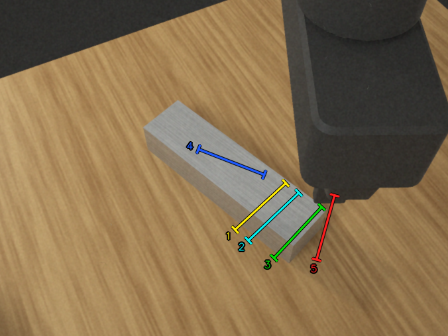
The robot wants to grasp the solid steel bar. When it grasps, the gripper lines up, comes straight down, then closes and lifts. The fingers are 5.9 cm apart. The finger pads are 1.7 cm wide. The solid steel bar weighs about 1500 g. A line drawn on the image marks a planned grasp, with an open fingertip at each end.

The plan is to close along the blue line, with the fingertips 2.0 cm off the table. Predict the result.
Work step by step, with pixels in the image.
Open fingertips: (198, 149) and (264, 174)
Way in: a finger hits the solid steel bar at (191, 148).
Answer: A finger hits the solid steel bar on the way in.
